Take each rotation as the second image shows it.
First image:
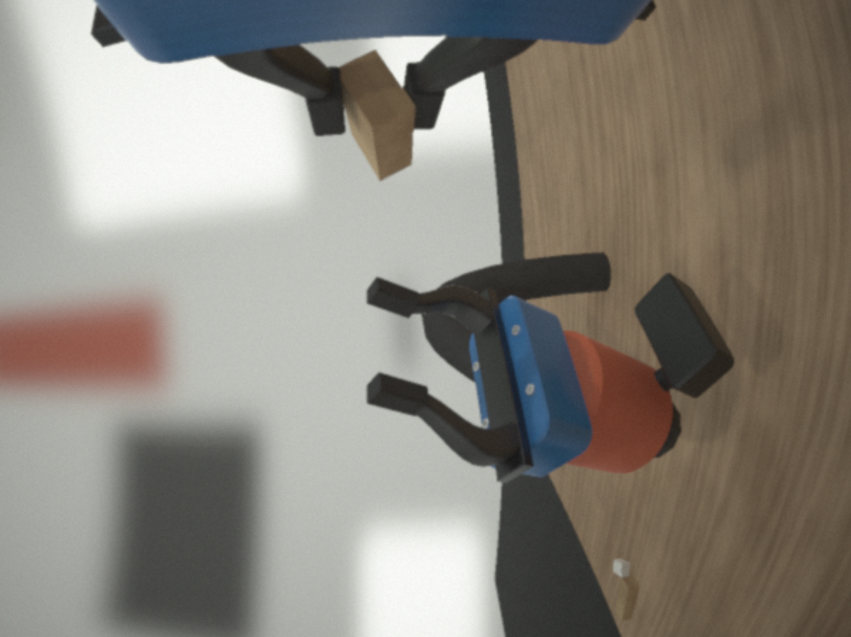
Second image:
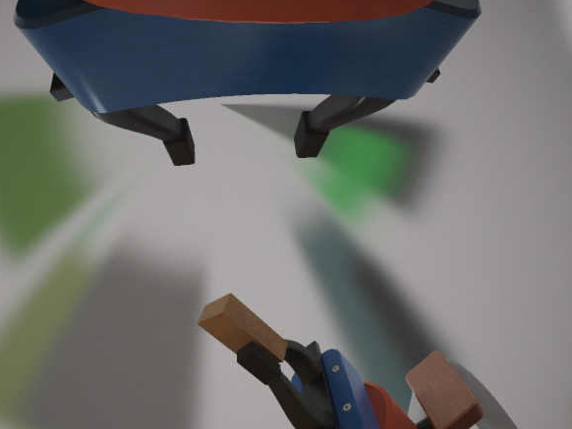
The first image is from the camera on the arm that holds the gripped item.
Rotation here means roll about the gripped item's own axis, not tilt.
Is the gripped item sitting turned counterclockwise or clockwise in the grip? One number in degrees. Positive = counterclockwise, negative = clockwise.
-24
